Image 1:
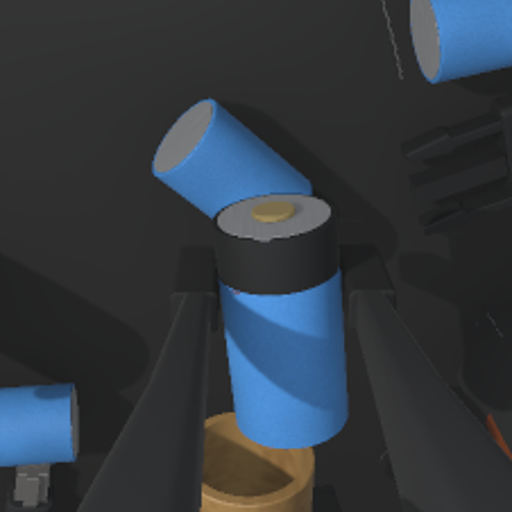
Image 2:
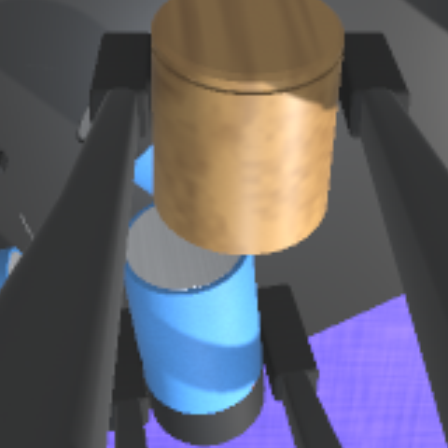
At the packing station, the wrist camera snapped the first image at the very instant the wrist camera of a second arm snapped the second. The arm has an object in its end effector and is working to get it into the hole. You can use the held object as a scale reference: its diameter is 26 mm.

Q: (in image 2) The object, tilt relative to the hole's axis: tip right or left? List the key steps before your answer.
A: Tip at (184, 240)
50 mm back along its center line: (207, 393)
If it were straight, that would be at (183, 407)
The difference has a component of 23.8 px right
At about 4.49 px/mm, that's 23.8 / 4.49 = 5.3 mm
Its rear end leans asin(5.3 / 50) = 6° that way, so its tip points left
So: Left
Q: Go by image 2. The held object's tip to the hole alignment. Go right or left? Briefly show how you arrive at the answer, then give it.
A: Tip at (184, 240), hole at (239, 194)
Gap along the axis ≈ 11.3 mm
Pushed straight in, it lands at (184, 196)
Its miss has a component of 55.2 px left
Scale that way ≈ 5.3 px/mm
Offset = 55.2 / 5.3 = 10.4 mm
So: Right
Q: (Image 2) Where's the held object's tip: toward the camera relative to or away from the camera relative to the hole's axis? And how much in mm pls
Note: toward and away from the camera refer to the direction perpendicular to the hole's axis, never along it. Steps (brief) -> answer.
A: Image 2: tip at (184, 240), hole at (239, 194)
Image 1: tip at (291, 414), hole at (245, 454)
Let g be the gap along the axis, d the offset away from image 2's camera, and s the offset to the right in image 2
s ≈ -10.4 mm
In image 2 it looks 9.5 mm out along the axis: 0.75 g - 0.66 d - 0.02 s = 9.5
In image 1 it looks 9.4 mm out along the axis: 0.75 g + 0.64 d - 0.16 s = 9.4
Solving: g = 11.3 mm, d = -1.2 mm
So: Toward, 1.2 mm
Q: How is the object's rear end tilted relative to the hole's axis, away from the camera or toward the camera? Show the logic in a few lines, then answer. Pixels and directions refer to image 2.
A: Tip at (184, 240)
50 mm back along its center line: (207, 393)
If it were straight, that would be at (183, 407)
The difference has a component of 14.2 px away from the camera
At about 3.81 px/mm, that's 14.2 / 3.81 = 3.7 mm
Its rear end leans asin(3.7 / 50) = 4° that way, so its tip points toward the camera
So: Away
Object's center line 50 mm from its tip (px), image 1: (273, 214)
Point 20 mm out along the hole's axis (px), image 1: (247, 386)
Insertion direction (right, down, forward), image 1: [-0.01, 0.89, 0.45]
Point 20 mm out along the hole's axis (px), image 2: (236, 270)
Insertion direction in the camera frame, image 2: [0.01, -0.85, -0.52]
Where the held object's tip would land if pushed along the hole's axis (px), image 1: (289, 451)
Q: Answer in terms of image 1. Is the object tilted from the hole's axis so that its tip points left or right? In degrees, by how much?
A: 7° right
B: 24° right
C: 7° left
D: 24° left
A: A
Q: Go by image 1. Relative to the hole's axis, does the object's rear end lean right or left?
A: Left
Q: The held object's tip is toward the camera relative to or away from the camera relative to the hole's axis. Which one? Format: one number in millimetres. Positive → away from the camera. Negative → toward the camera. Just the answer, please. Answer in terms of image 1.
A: +1.9
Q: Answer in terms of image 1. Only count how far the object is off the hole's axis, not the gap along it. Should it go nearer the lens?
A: Yes
